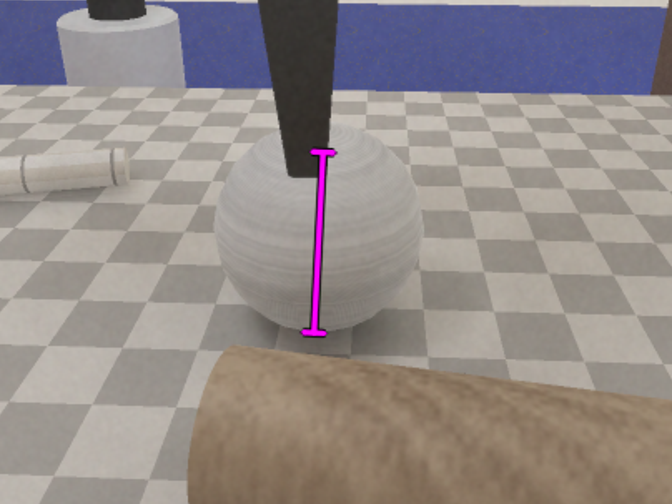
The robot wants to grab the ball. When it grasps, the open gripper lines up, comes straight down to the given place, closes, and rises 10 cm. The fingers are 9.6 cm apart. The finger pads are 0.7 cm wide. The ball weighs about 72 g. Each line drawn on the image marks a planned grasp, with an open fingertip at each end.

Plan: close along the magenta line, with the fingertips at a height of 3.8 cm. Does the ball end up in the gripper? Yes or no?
Yes
